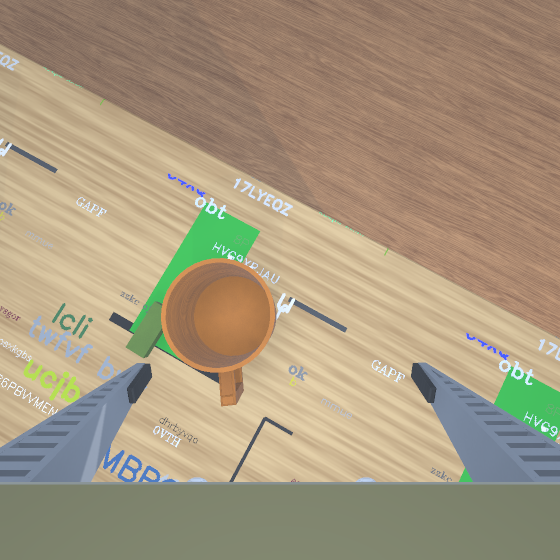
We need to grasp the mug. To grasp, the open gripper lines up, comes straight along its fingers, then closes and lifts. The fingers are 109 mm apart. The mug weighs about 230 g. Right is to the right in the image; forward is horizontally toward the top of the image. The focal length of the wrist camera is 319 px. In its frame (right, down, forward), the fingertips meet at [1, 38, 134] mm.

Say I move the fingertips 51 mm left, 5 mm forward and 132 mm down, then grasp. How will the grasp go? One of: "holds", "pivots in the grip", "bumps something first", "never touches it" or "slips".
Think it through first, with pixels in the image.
Open fingertips: [154, 339] and [285, 339]
Their height above the table: 59 mm
Way in: clear.
The fingers overlap it by 29 mm from their tips.
Width at the pads: 77 mm
Once gripped, the pads press on it about 15° from head-on.
Weight: about 230 g
Center of mass: [229, 321]
The pads can hold that.
Answer: holds

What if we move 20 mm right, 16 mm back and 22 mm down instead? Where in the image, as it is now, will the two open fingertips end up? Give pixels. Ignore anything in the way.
[210, 397] and [436, 397]

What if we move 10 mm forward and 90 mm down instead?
[203, 335] and [358, 335]

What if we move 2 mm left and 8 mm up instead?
[138, 373] and [414, 372]
